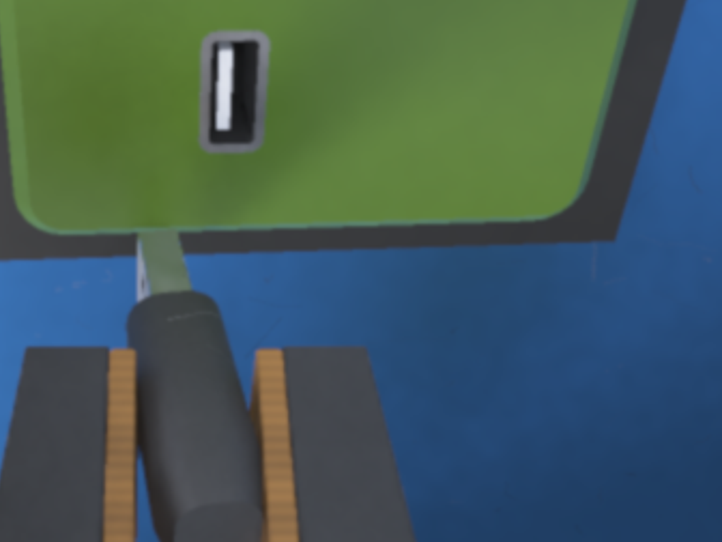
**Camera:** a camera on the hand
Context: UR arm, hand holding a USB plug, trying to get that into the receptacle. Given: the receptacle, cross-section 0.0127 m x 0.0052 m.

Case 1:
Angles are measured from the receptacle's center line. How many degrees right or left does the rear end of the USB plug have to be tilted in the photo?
5° left.
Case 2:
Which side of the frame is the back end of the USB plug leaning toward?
Right
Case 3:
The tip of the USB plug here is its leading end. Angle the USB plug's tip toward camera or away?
away
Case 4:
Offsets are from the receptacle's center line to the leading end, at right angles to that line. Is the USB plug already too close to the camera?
No
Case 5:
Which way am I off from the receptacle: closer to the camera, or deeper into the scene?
Deeper into the scene.
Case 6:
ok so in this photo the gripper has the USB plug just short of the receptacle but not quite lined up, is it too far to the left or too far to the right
too far to the left
